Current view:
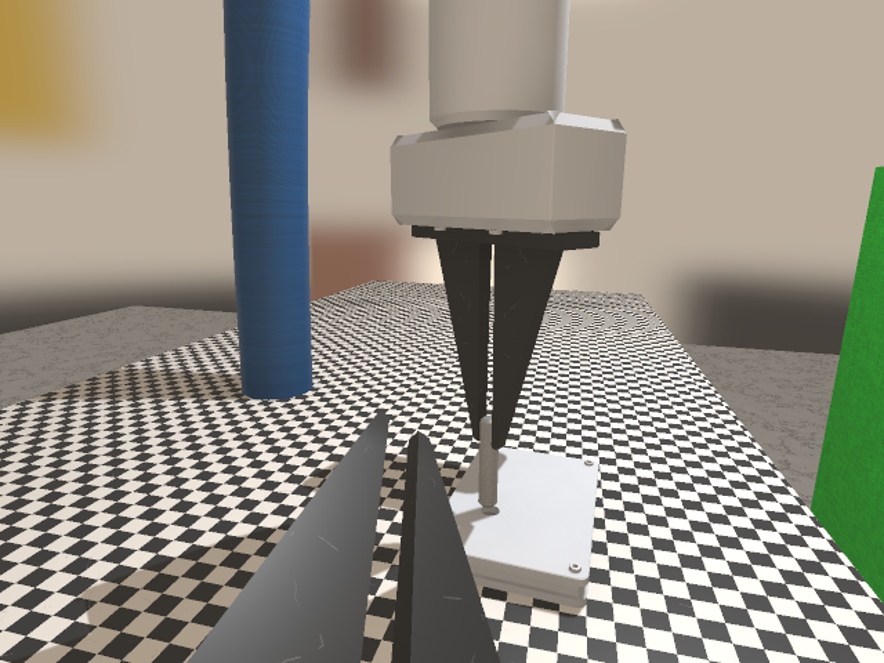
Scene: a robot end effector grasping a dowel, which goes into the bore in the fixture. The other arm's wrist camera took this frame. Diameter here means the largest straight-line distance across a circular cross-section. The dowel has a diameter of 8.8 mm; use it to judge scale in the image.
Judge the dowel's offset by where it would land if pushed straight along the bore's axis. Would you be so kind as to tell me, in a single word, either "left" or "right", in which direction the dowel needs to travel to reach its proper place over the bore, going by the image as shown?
right
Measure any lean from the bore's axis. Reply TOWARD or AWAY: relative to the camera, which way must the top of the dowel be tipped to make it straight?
TOWARD
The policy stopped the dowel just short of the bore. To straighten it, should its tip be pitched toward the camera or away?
Its tip should be pitched away from the camera.
